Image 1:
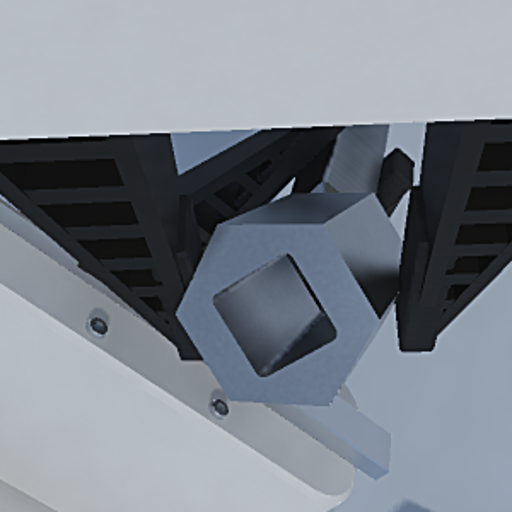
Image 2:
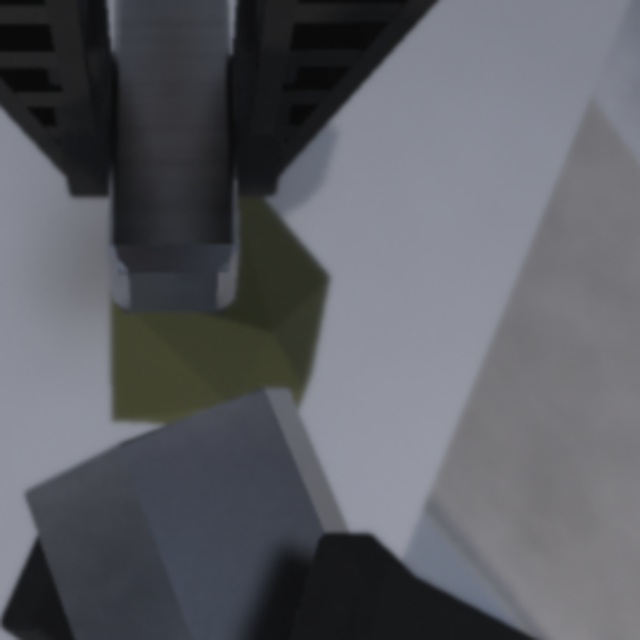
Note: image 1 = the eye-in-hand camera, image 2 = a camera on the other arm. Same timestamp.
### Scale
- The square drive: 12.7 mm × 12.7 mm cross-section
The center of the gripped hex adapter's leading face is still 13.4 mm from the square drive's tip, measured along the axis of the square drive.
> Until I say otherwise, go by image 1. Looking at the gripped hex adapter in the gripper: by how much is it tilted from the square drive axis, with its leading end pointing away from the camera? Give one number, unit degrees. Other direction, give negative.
24
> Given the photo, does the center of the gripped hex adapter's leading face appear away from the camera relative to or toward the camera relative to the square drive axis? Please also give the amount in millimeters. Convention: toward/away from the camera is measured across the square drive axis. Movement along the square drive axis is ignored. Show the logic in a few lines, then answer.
Image 1: leading end at (334, 264), square drive at (325, 227)
Image 2: leading end at (161, 436), square drive at (173, 292)
Let g be the gap along the axis, d the offset away from image 1's camera, and s the offset to the right in image 1
s ≈ 3.0 mm
In image 1 it looks 5.8 mm out along the axis: 0.59 g + 0.81 d - 0.01 s = 5.8
In image 2 it looks 13.7 mm out along the axis: 0.9 g - 0.37 d + 0.23 s = 13.7
Solving: g = 13.4 mm, d = -2.6 mm
Answer: toward, 2.6 mm
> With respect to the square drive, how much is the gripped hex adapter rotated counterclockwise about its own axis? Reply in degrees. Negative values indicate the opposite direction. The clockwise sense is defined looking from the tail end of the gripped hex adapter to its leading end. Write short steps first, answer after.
Across its leading end, its midline runs from (294, 197) to (373, 330)
Matched to the square drive, that would run from (282, 207) to (386, 321)
So it's rolled about 12° clockwise
Answer: -12
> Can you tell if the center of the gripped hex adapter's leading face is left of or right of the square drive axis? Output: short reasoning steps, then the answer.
Leading end at (334, 264), square drive at (325, 227)
Gap along the axis ≈ 13.4 mm
Pushed straight on, it lands at (344, 220)
Its miss has a component of 16.4 px right
Scale that way ≈ 5.44 px/mm
Offset = 16.4 / 5.44 = 3.0 mm
Answer: right
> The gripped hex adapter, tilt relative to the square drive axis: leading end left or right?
right
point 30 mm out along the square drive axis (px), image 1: (299, 336)
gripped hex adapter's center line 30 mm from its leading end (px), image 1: (285, 307)
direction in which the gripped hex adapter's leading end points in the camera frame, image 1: [0.27, -0.29, 0.92]
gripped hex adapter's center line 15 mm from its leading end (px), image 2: (221, 590)
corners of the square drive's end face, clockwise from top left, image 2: (118, 269), (228, 268), (224, 314), (122, 315)
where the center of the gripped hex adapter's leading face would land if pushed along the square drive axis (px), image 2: (161, 309)
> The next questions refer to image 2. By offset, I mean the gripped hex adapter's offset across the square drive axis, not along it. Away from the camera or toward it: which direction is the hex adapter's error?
Away from the camera.
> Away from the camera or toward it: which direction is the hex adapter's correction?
Toward the camera.
